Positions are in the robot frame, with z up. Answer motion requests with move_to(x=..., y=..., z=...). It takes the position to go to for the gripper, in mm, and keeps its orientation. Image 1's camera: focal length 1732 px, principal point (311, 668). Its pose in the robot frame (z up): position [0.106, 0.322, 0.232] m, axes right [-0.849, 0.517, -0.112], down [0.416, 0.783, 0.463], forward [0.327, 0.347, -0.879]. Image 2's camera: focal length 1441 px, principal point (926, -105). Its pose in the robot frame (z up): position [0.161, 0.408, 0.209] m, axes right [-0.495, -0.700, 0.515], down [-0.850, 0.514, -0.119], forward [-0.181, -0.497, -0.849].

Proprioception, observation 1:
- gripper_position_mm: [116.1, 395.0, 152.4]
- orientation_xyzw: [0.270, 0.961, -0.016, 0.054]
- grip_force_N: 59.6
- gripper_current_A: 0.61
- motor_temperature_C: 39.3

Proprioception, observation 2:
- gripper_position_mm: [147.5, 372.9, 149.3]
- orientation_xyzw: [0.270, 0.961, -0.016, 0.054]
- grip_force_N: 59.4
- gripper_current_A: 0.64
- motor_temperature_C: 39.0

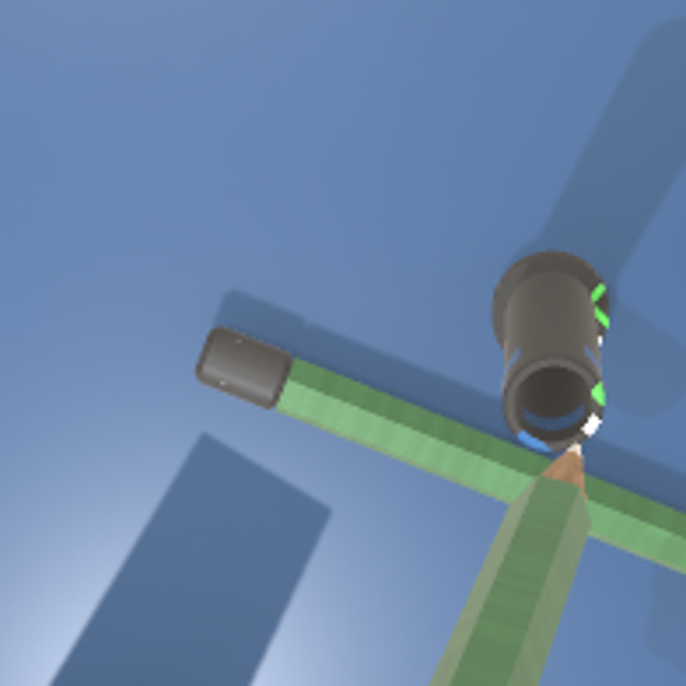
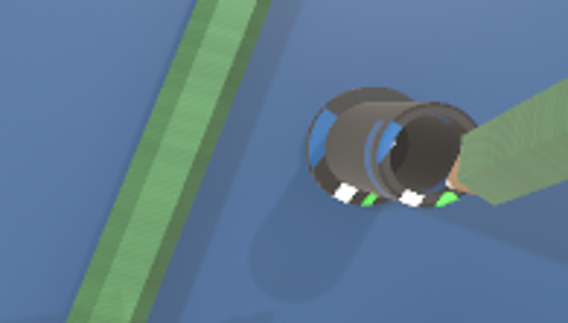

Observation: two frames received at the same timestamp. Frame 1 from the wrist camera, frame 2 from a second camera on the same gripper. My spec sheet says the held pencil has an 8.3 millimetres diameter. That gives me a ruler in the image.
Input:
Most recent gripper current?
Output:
0.64 A
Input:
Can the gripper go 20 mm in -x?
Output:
move_to(x=127.5, y=372.9, z=149.3)
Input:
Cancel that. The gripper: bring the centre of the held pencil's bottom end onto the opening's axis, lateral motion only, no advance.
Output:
move_to(x=149.2, y=371.0, z=149.3)
